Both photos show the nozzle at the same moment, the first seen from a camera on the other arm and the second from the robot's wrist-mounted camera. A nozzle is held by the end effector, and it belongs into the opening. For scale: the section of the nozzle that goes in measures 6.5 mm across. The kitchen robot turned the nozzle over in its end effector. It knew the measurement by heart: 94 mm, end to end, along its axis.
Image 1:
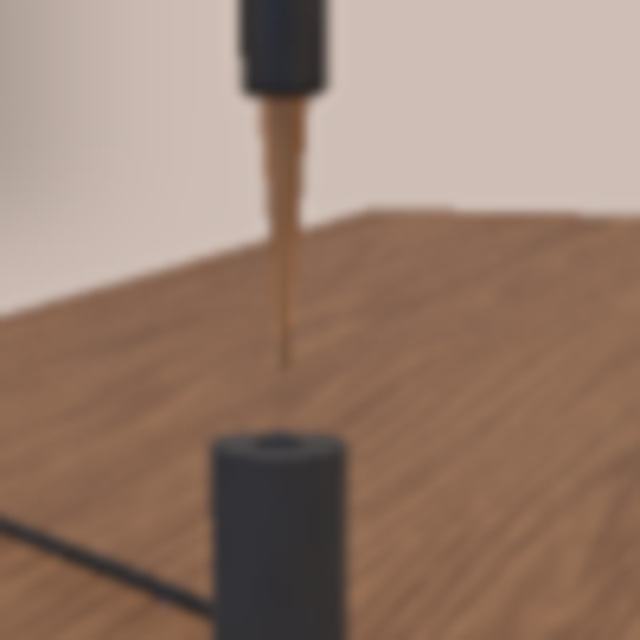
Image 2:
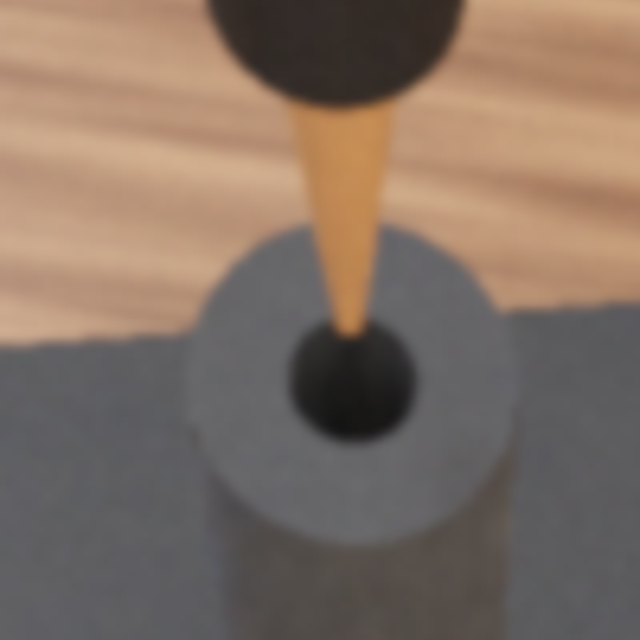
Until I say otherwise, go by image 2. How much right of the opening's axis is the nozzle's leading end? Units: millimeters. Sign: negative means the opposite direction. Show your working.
Lower end at (349, 321), opening at (352, 380)
Gap along the axis ≈ 9.3 mm
Pushed straight in, it lands at (352, 393)
Its miss has a component of 0.7 px left
Scale that way ≈ 19.02 px/mm
Offset = 0.7 / 19.02 = 0.0 mm
So: 0.0
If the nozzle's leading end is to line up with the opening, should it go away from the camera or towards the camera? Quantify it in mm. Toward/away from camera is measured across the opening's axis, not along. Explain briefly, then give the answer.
Image 2: lower end at (349, 321), opening at (352, 380)
Image 1: lower end at (284, 370), opening at (279, 443)
Let g be the gap along the axis, d the offset away from image 2's camera, and s the offset to the right in image 2
s ≈ 0.0 mm
In image 2 it looks 2.8 mm out along the axis: 0.37 g + 0.93 d = 2.8
In image 1 it looks 9.1 mm out along the axis: 0.98 g + 0.03 d + 0.19 s = 9.1
Solving: g = 9.3 mm, d = -0.7 mm
So: 0.7 mm away
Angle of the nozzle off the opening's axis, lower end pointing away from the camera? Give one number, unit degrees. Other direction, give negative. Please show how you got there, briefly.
If it were straight, the nozzle would be seen about 23° from end-on
It's seen about 23° from end-on
Its back end leans 23 - 23 = 0°
So: 0
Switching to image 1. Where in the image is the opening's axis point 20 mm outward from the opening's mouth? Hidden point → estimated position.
(278, 284)
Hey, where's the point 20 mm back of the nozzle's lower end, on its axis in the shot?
(284, 210)
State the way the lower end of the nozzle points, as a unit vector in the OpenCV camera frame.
[0.01, 1.00, 0.08]
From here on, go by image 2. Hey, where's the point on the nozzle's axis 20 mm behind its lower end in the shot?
(342, 142)
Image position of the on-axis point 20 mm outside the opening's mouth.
(345, 215)
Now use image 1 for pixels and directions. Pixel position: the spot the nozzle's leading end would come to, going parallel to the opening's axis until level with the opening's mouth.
(284, 443)
